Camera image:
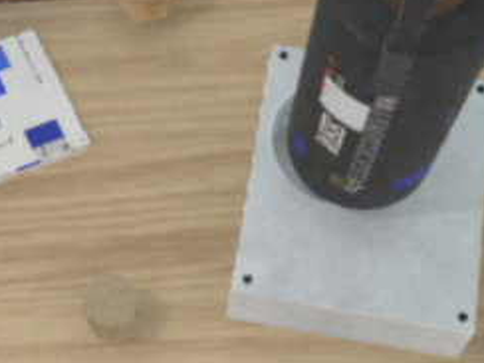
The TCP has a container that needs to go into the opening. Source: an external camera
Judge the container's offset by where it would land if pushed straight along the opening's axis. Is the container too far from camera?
No
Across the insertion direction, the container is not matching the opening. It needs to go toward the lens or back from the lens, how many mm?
Back from the lens, 8 mm.
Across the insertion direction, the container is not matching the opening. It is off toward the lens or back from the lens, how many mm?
Toward the lens, 8 mm.
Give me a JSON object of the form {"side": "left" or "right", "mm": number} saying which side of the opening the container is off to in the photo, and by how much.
{"side": "right", "mm": 6}
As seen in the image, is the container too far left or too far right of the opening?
Too far right
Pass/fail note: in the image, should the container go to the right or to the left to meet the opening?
To the left
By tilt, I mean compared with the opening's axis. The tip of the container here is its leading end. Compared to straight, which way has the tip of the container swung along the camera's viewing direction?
Away from the camera
